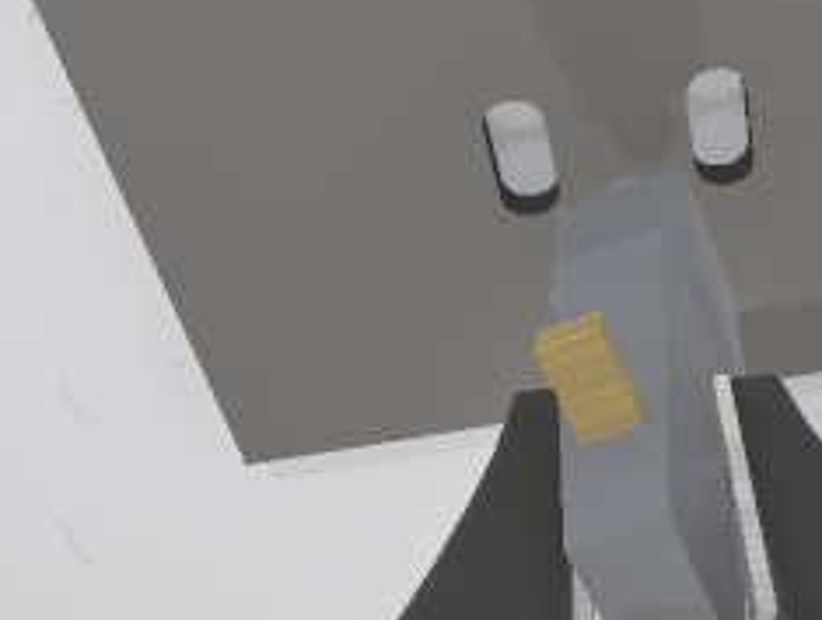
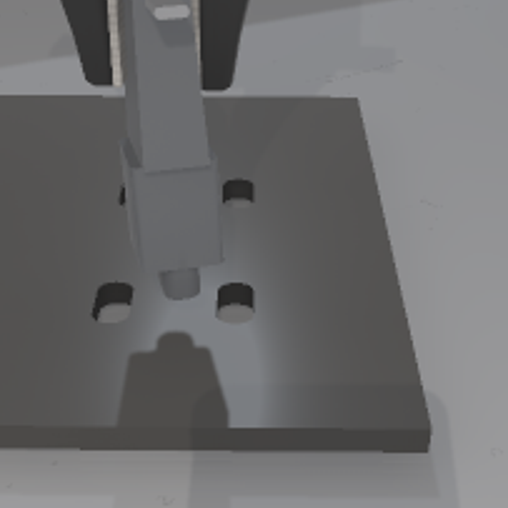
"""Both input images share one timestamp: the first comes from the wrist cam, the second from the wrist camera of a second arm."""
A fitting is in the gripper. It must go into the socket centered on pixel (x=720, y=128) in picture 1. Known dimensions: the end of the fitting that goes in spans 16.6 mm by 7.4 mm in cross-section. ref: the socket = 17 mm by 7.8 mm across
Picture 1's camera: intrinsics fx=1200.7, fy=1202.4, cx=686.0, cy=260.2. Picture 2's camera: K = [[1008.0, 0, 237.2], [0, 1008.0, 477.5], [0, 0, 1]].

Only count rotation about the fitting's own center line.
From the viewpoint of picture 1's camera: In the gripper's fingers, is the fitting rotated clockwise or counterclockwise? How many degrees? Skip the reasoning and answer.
19° counterclockwise
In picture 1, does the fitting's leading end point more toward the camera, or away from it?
Away
